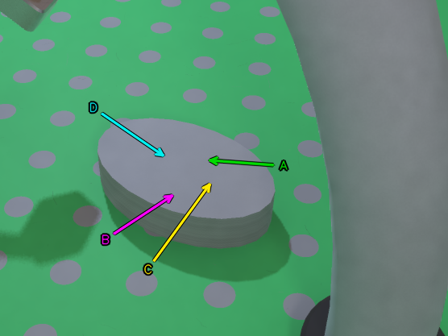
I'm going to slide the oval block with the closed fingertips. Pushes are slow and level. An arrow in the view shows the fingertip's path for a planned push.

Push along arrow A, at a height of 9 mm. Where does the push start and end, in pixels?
From (272, 165) to (210, 160)

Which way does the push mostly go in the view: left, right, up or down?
left

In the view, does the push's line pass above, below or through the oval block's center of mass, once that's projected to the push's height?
Above it

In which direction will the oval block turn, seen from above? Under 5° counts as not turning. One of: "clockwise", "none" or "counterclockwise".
counterclockwise
